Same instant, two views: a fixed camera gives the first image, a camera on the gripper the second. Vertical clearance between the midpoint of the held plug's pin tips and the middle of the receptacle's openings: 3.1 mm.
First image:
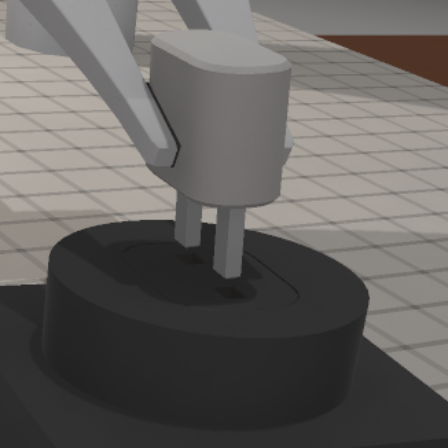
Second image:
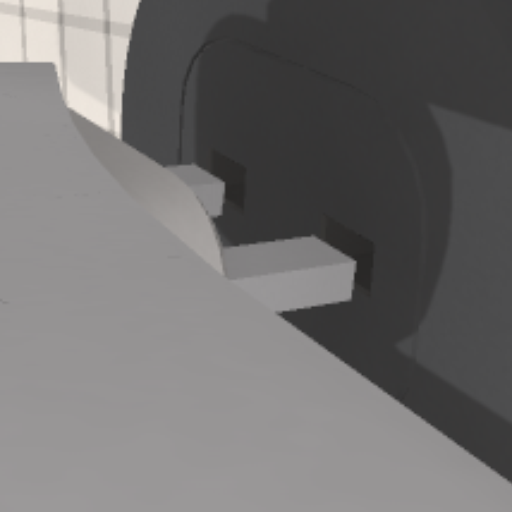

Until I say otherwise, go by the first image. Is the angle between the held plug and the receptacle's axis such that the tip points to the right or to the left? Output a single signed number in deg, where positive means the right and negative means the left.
4
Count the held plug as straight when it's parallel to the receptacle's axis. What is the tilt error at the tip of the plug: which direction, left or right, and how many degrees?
Right, 4°
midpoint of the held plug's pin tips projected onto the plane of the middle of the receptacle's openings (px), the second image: (292, 220)
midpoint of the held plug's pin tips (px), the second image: (268, 224)
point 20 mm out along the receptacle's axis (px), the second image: (118, 243)
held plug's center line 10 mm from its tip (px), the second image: (189, 234)
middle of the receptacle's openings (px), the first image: (209, 274)
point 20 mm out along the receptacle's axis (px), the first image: (220, 192)
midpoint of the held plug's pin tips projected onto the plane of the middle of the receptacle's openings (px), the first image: (204, 271)
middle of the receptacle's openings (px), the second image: (280, 213)
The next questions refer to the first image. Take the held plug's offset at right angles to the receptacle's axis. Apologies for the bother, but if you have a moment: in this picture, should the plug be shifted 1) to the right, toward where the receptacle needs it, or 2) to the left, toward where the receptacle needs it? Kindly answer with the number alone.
1
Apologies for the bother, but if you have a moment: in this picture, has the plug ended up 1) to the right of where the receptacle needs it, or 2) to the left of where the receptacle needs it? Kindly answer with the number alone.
2
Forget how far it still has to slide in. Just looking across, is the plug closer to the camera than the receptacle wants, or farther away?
farther away
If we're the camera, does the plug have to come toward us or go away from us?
toward us
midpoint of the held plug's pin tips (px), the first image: (206, 258)
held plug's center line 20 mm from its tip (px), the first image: (211, 176)
